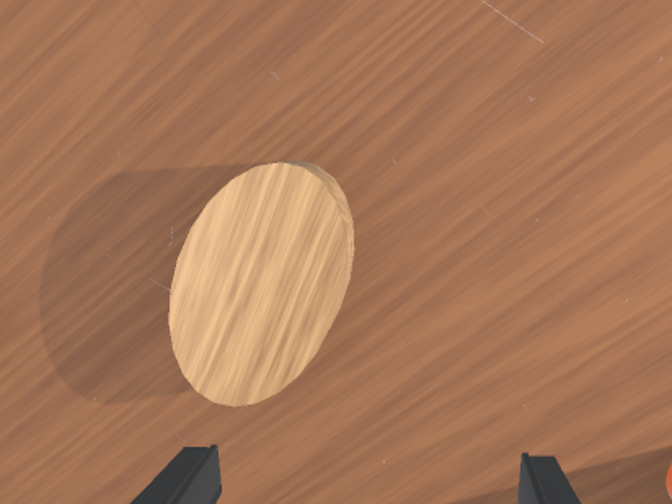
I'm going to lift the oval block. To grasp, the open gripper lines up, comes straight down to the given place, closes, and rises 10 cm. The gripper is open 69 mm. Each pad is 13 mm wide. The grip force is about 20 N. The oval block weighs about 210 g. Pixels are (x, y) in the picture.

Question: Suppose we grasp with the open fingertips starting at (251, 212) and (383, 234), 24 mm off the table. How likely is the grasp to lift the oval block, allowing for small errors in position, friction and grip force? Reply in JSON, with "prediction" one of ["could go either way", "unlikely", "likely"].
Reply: {"prediction": "unlikely"}
